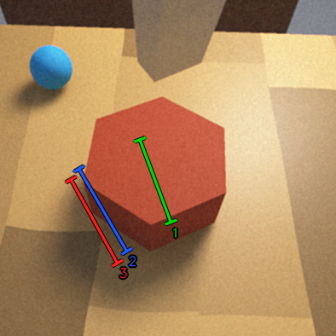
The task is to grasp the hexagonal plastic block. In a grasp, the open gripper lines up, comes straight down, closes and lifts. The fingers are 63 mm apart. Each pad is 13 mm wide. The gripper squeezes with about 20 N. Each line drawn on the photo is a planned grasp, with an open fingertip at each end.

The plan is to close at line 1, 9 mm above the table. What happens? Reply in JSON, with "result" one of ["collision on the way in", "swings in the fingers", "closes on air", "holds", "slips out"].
{"result": "collision on the way in"}
